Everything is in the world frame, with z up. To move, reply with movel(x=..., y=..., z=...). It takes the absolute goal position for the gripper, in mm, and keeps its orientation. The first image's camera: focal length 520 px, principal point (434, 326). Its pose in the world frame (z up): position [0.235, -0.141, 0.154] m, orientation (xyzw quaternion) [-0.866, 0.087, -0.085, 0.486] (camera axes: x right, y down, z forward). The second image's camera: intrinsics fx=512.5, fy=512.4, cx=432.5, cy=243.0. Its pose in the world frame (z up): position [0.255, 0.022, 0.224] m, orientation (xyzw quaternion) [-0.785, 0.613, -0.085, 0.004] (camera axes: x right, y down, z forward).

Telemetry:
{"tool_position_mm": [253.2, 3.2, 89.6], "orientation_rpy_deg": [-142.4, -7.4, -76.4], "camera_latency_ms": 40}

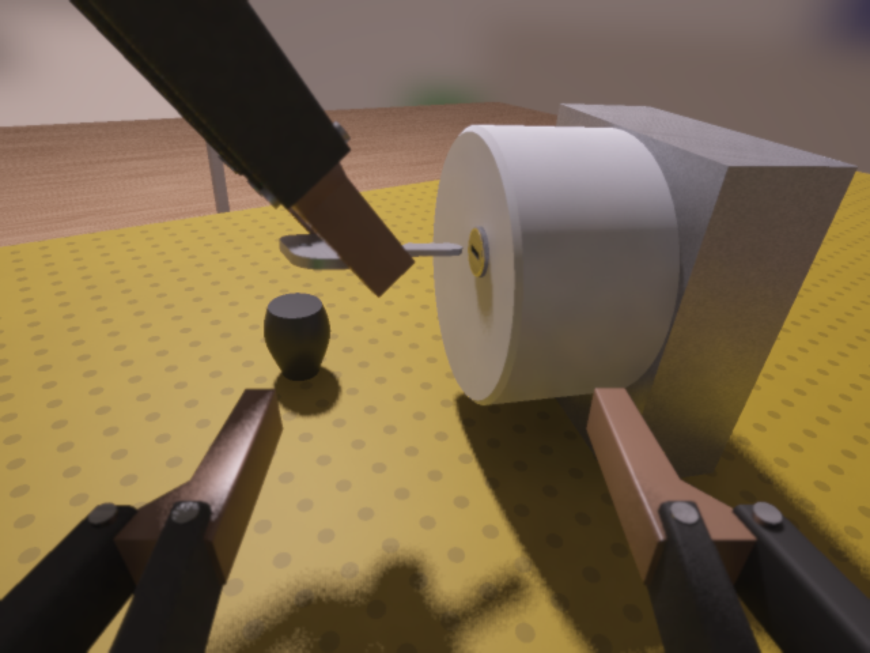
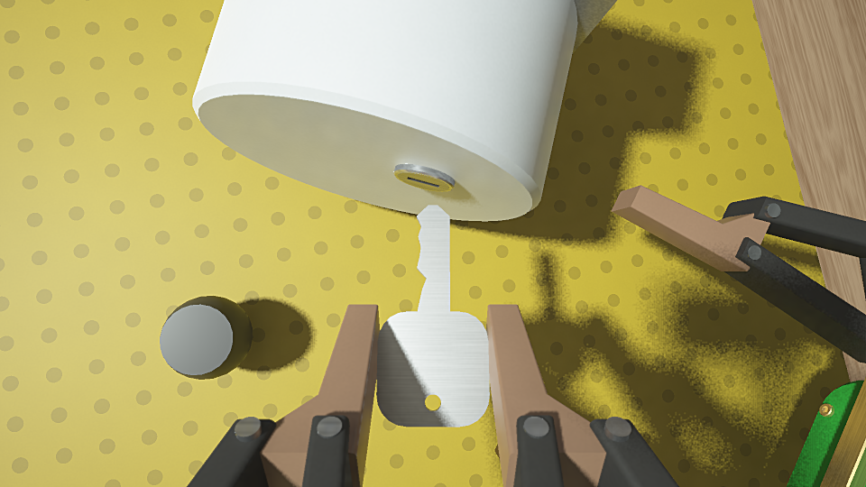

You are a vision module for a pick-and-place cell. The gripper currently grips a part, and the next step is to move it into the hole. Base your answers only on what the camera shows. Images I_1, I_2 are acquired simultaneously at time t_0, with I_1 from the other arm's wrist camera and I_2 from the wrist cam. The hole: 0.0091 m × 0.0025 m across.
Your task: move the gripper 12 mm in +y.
movel(x=253.2, y=15.2, z=89.6)
